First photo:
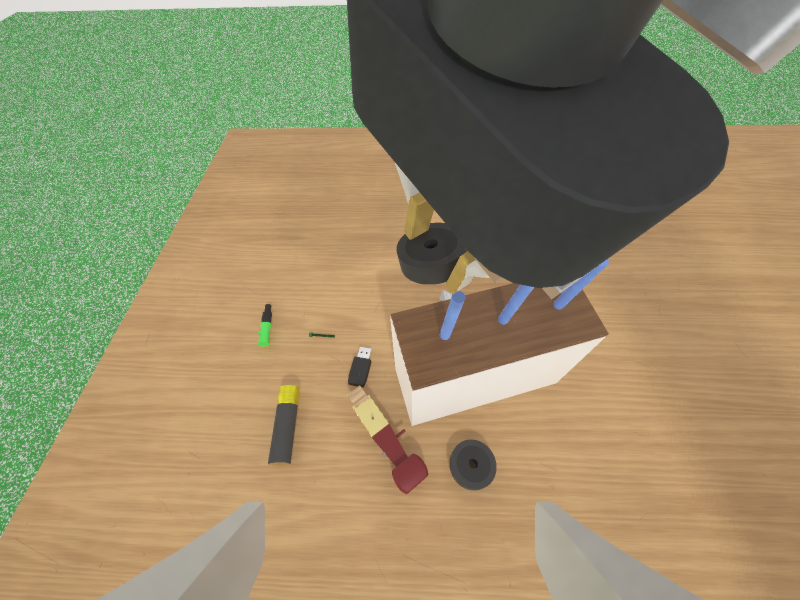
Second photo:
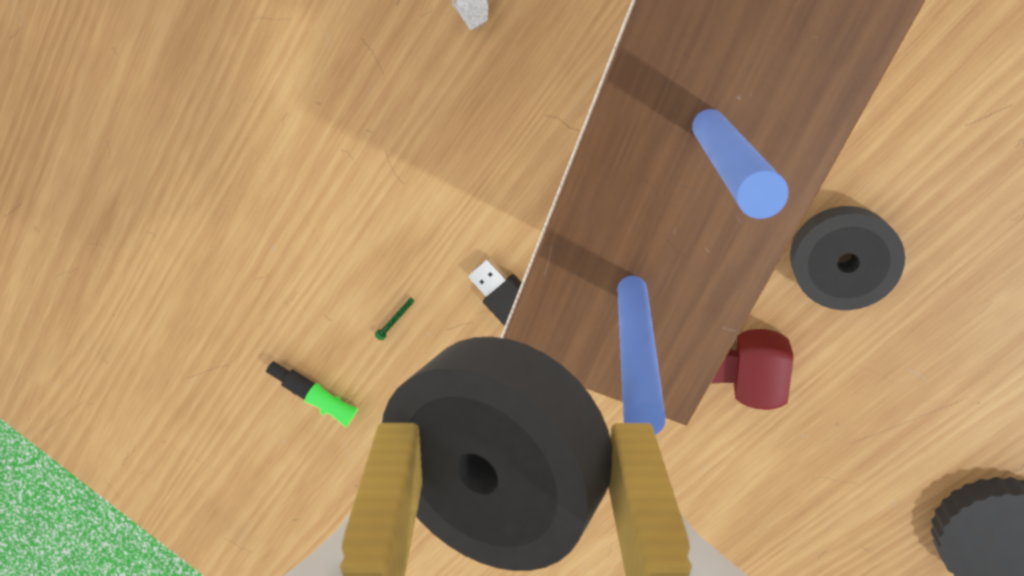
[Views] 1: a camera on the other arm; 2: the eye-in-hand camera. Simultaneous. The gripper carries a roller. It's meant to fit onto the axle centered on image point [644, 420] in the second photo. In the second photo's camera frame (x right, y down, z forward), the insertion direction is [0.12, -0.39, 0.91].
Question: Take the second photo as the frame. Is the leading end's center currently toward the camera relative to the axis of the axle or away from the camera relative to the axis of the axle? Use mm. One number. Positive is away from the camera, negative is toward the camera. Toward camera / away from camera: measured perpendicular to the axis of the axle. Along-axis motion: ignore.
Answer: 0.5
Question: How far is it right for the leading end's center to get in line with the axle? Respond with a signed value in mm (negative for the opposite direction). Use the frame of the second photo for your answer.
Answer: 22.7
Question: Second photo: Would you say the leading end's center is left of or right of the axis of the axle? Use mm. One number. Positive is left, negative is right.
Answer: 22.7
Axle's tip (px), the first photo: [458, 296]
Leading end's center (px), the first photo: [433, 261]
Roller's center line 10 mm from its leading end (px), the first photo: [431, 247]
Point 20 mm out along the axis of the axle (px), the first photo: [465, 278]
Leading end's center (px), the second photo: [512, 432]
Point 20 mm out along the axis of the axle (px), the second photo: [651, 495]
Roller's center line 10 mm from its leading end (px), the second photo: [484, 465]
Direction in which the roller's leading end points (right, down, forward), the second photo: [0.45, -0.36, 0.82]
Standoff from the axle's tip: 6.2 mm
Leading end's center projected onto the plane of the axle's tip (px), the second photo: [516, 412]
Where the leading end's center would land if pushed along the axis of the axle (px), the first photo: [432, 267]
